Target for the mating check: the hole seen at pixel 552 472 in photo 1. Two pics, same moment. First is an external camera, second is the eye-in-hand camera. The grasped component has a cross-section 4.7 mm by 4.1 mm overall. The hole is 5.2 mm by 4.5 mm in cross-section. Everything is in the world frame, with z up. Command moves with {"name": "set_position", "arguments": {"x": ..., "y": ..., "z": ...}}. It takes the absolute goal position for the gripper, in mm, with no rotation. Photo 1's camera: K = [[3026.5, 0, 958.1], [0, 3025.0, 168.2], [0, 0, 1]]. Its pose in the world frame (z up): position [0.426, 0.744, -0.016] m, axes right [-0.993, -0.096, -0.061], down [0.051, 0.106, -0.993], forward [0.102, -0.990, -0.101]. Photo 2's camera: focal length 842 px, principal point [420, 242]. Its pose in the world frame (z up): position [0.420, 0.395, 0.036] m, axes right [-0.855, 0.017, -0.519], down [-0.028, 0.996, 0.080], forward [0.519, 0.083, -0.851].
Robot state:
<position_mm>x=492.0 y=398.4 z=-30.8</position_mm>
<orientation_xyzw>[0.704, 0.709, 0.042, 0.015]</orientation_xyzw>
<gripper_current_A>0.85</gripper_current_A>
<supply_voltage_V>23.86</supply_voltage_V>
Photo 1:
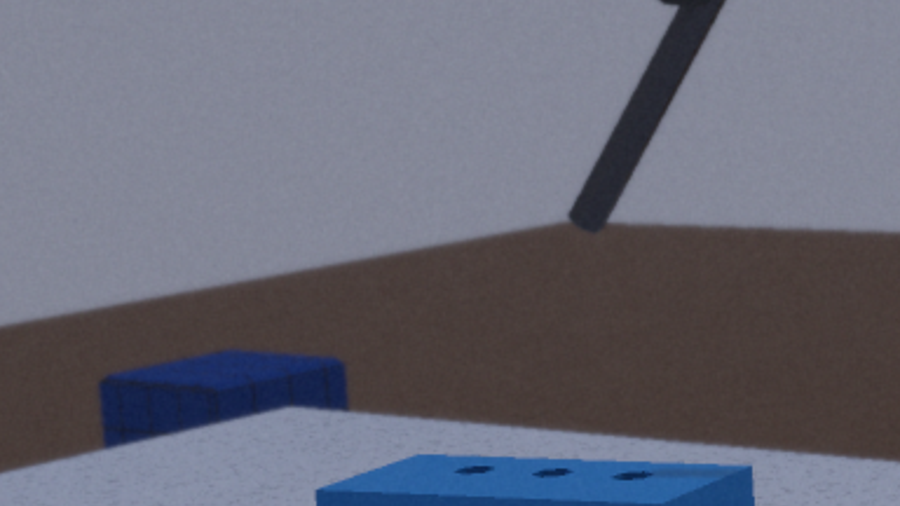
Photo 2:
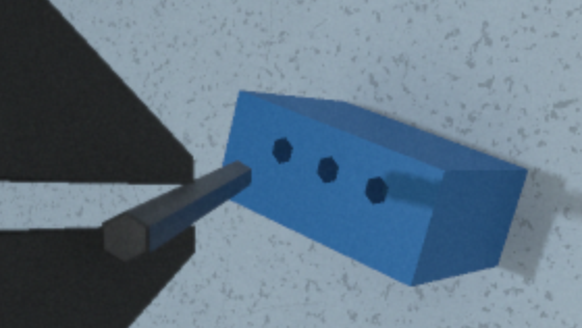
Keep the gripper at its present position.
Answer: {"name": "set_position", "arguments": {"x": 492.0, "y": 398.4, "z": -30.8}}
